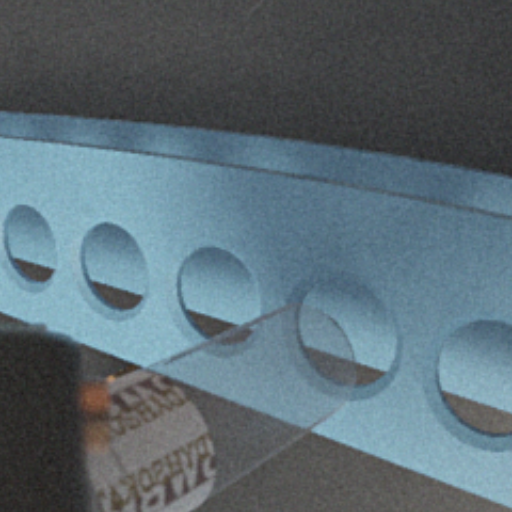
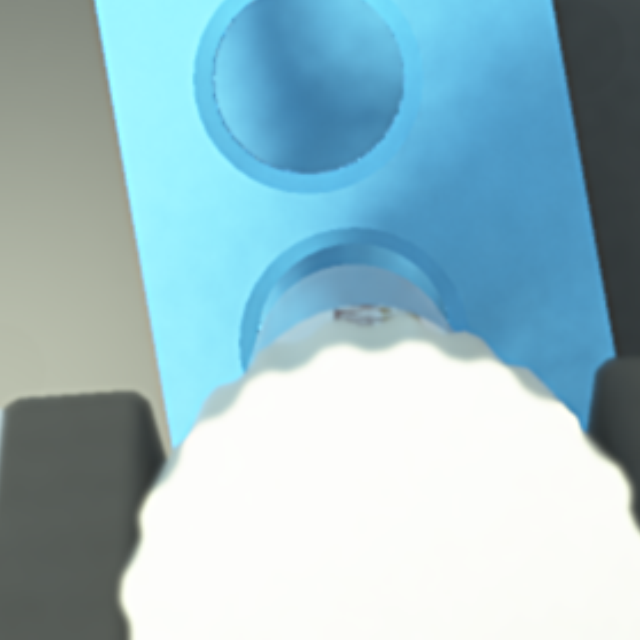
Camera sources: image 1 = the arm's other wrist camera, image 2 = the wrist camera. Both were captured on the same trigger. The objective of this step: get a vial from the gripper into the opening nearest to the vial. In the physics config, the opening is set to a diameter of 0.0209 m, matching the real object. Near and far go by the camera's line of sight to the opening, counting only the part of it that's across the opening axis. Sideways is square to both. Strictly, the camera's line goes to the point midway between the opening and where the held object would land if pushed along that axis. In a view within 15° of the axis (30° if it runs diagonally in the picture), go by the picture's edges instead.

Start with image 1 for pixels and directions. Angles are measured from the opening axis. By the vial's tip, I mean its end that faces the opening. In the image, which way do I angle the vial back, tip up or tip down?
Tip up
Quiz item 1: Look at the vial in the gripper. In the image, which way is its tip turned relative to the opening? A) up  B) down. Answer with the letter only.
B
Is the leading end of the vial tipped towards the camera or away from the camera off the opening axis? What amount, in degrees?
1 degree towards
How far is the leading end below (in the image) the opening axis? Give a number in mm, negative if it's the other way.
-0.2
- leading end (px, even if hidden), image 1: (307, 359)
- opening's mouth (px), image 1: (340, 337)
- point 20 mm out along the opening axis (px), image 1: (284, 378)
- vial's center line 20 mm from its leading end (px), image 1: (235, 400)
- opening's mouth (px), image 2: (354, 343)
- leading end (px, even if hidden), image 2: (354, 365)
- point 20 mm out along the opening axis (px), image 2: (355, 388)
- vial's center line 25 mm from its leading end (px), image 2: (361, 413)
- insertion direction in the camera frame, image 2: [0.01, 0.02, 1.00]
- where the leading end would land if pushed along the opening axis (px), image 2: (353, 341)
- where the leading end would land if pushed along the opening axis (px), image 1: (339, 336)
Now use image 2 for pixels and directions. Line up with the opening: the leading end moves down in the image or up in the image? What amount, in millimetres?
0.2 mm down
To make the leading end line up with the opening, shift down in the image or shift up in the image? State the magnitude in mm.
0.2 mm down
